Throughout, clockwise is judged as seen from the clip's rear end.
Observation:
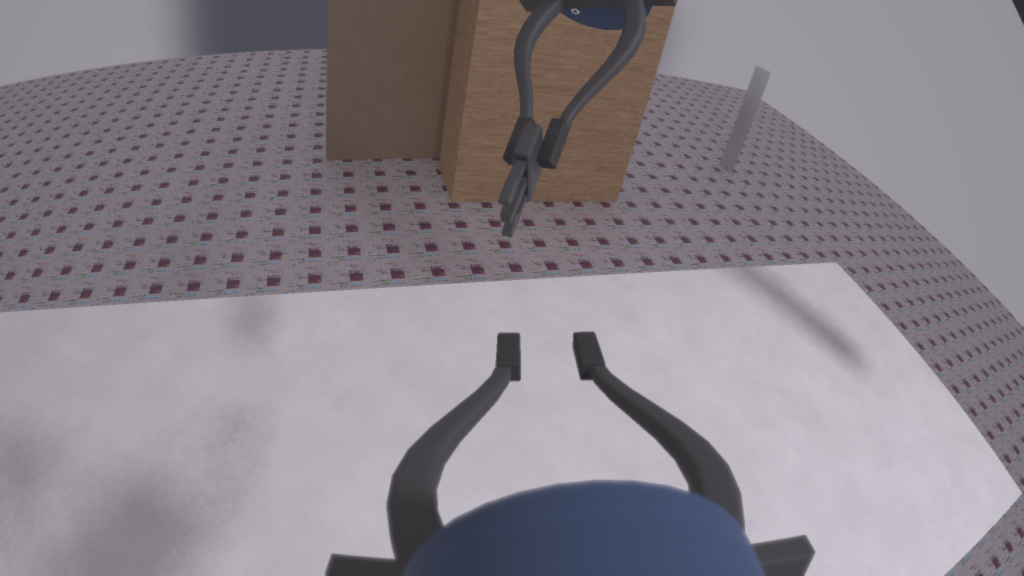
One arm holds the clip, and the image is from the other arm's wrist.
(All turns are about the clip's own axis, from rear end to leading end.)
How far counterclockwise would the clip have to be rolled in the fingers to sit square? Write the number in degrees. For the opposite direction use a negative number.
-20
